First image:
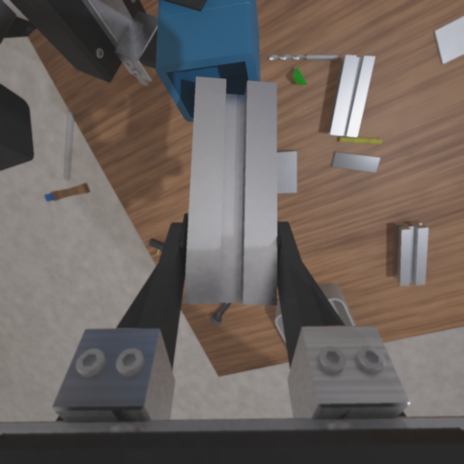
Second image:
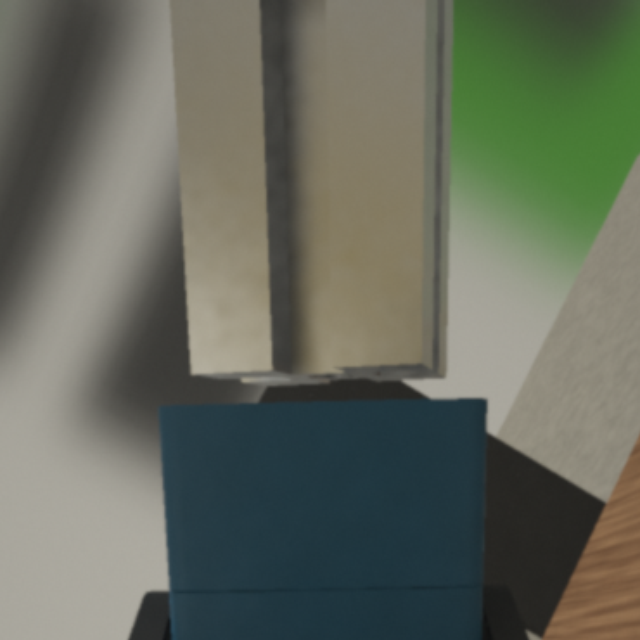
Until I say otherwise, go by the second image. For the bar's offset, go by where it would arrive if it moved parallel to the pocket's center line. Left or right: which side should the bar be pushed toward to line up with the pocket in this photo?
left
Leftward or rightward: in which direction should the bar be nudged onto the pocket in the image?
Leftward
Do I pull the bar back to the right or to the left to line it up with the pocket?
left
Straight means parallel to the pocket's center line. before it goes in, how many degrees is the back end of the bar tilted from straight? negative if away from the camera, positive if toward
+2°
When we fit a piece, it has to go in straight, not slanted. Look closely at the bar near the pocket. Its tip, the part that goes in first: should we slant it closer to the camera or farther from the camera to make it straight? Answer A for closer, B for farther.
A
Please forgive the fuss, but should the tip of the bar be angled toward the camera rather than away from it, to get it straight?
Yes
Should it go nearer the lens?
Yes
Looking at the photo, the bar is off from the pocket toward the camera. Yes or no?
No
